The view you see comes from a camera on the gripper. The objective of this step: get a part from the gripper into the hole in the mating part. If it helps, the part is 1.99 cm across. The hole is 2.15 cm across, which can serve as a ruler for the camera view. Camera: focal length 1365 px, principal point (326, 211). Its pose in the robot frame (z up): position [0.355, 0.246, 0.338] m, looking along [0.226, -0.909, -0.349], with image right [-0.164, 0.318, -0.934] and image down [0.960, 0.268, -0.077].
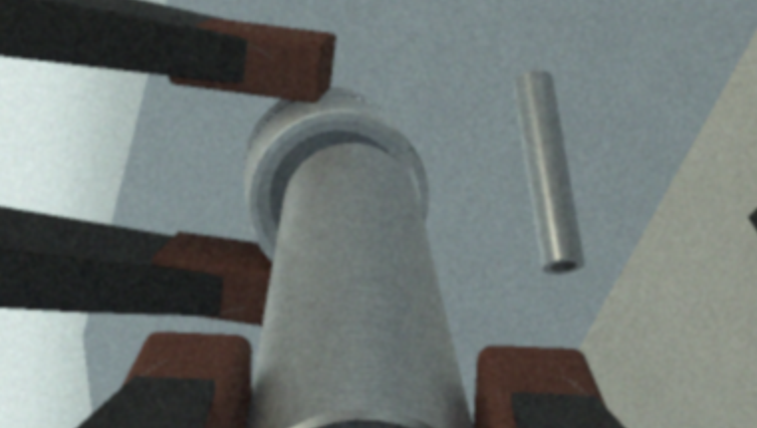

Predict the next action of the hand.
Swing the part's back end 5.5 degrees right, pivoting on its tip. Shift the part 2 mm down in the image. Then push it straight in.

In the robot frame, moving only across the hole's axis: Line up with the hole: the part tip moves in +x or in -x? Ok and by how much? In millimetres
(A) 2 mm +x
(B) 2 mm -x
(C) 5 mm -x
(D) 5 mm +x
A

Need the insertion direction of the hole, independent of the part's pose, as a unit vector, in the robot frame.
[0.00, -0.97, -0.24]

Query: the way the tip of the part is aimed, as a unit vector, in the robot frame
[-0.02, -0.94, -0.33]

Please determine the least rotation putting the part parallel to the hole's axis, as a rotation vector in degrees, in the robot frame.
[-5, 0, 1]

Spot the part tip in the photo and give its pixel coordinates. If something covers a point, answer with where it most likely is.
(351, 209)

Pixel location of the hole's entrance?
(338, 200)

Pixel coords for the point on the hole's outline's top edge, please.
(338, 133)

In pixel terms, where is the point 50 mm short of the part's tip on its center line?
(354, 319)

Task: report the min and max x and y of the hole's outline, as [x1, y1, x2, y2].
[270, 133, 406, 266]

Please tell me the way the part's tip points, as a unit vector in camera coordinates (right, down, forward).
[0.01, -0.24, 0.97]

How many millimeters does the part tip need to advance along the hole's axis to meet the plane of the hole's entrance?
Hard to tell when looking along the axis: probably 8 to 30 mm. A look from the side would help.

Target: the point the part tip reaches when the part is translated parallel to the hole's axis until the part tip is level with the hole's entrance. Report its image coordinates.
(342, 188)
